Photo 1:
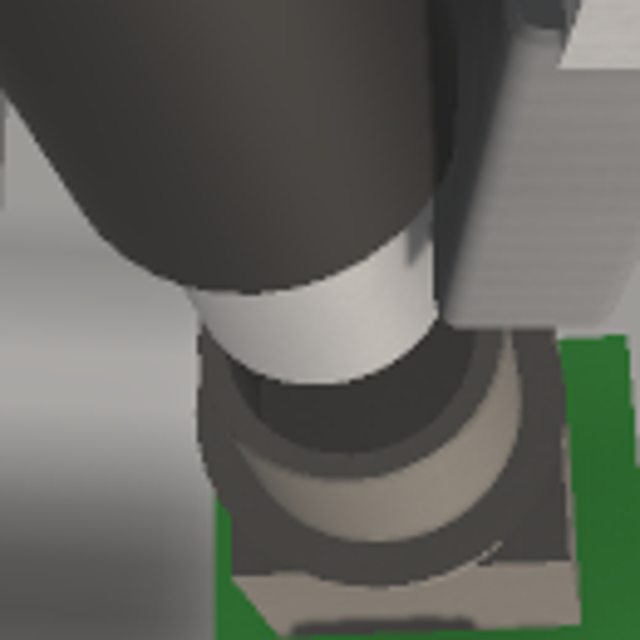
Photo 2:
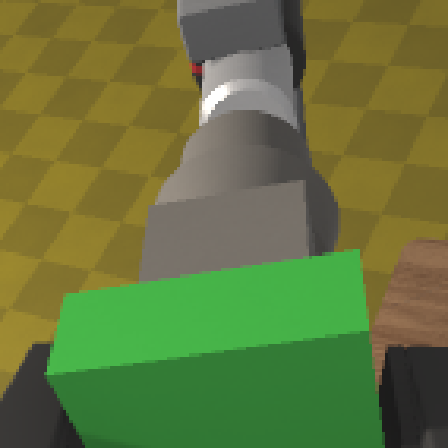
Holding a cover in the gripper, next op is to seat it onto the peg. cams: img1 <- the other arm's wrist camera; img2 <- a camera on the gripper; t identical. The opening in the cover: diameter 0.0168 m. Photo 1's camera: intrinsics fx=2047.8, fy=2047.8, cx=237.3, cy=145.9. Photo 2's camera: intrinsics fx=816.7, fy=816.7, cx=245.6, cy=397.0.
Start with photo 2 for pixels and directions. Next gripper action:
It's lined up and straight, so slide it straight on.
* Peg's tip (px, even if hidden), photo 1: (323, 264)
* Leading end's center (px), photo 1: (349, 332)
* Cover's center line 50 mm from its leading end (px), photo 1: (427, 523)
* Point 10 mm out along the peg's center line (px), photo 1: (346, 320)
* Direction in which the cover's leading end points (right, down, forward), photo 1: [-0.19, -0.42, -0.89]
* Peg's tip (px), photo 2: (247, 128)
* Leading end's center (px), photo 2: (246, 169)
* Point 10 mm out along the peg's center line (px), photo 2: (247, 161)
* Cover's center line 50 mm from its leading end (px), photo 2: (243, 408)
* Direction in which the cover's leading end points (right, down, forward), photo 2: [0.01, -0.75, 0.66]
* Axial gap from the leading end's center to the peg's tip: 12.1 mm
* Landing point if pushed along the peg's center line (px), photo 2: (247, 129)
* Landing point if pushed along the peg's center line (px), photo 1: (322, 266)
